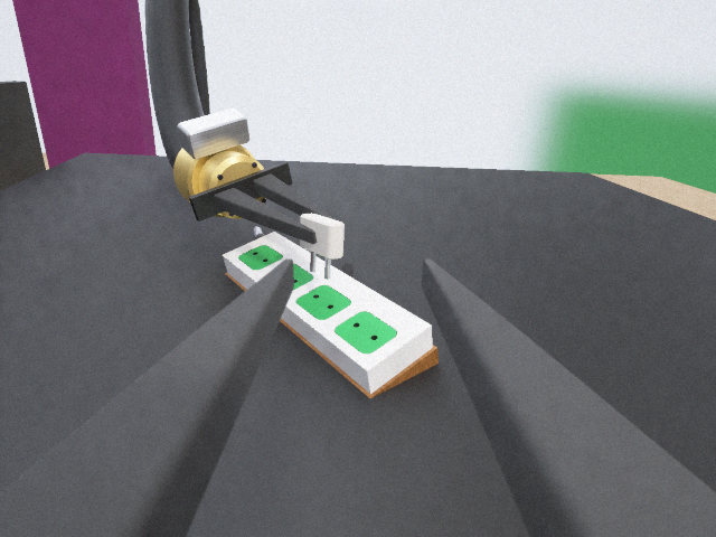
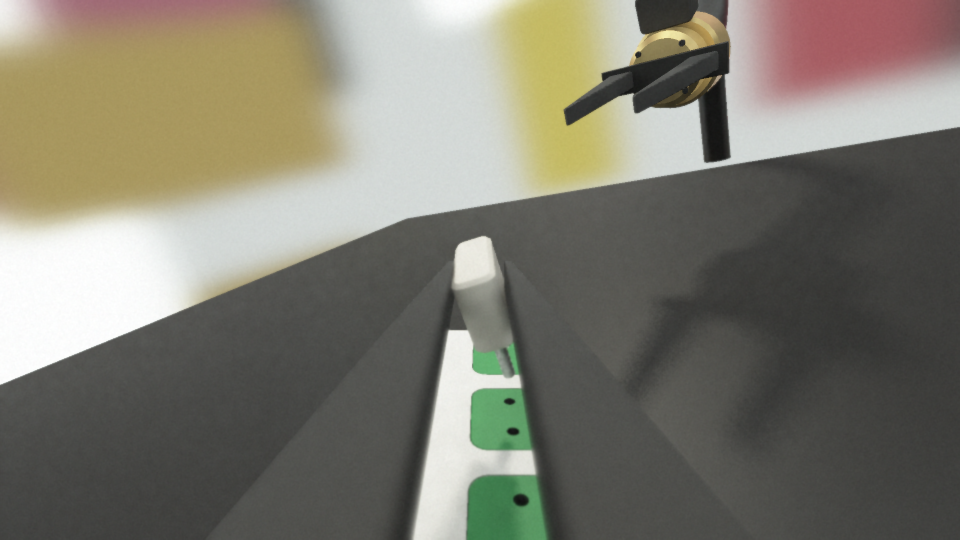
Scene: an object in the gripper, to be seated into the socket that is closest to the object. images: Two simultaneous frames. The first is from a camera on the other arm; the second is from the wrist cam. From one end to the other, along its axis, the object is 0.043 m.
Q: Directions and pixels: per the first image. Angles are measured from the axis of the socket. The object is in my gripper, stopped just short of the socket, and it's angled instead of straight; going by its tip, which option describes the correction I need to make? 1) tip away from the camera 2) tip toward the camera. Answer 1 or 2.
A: 1
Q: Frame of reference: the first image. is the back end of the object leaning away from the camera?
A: yes
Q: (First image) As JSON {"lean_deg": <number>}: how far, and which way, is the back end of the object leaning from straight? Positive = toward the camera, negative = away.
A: {"lean_deg": -14}
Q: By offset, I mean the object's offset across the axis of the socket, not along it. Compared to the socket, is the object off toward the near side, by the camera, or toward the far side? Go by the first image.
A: Toward the far side, 0.9 mm.
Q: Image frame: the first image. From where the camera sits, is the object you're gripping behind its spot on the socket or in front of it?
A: Behind
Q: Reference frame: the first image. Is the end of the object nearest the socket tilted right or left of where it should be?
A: left
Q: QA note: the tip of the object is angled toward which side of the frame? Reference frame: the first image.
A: Left
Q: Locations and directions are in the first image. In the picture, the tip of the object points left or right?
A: left
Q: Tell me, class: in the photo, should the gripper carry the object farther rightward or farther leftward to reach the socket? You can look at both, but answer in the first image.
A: It should carry it farther leftward.
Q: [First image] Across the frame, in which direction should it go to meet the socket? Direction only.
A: left
